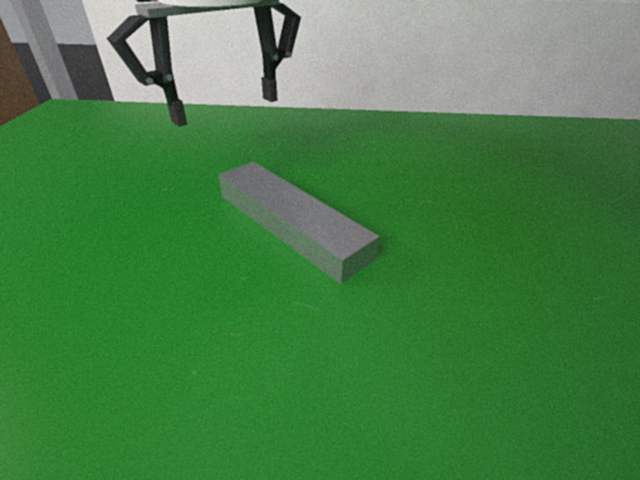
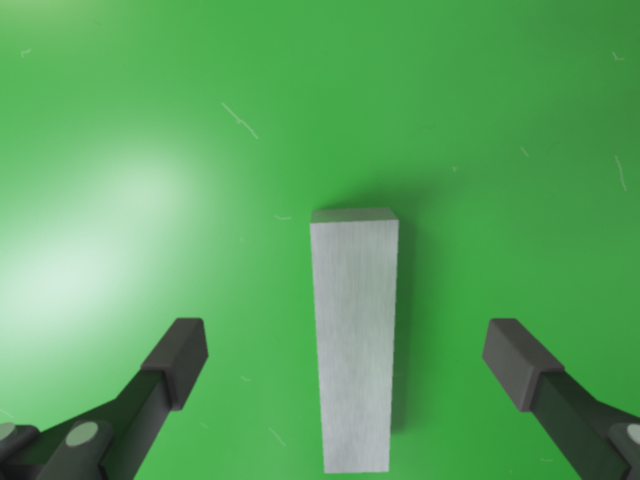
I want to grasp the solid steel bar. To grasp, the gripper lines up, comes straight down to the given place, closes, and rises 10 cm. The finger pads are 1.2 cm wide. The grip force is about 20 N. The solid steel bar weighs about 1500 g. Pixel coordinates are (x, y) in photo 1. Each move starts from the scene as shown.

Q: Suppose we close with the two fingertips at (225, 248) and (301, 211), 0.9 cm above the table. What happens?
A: A finger hits the solid steel bar on the way in.

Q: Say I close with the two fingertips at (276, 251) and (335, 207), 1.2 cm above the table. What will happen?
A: It swings in the fingers, since they grip too far from its center of mass.

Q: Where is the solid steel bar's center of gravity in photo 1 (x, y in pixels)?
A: (290, 213)
